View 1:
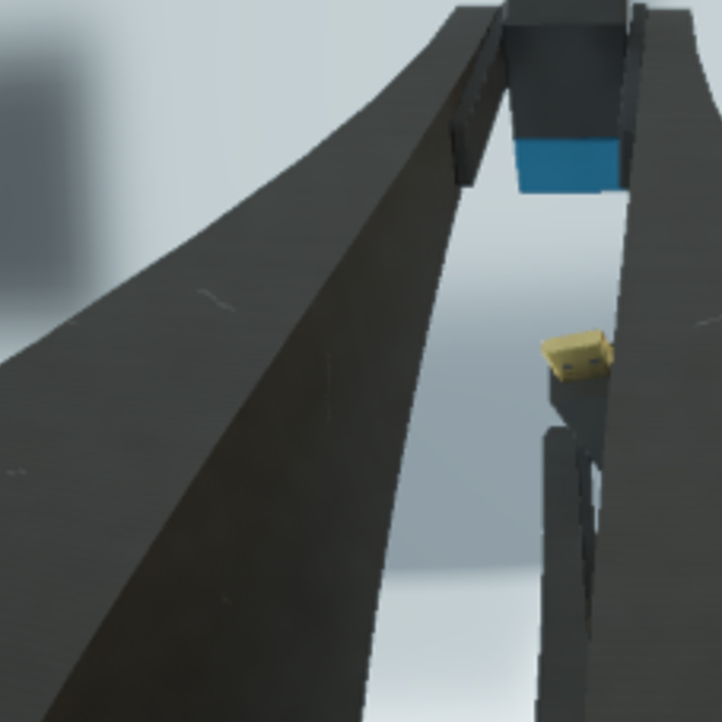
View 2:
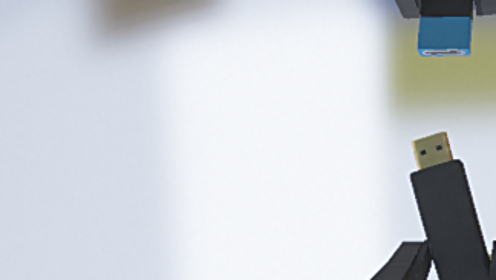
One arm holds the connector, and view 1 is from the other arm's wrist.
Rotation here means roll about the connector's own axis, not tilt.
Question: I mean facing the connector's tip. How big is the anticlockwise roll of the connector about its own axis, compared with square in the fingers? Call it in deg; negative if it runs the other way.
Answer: -0.1
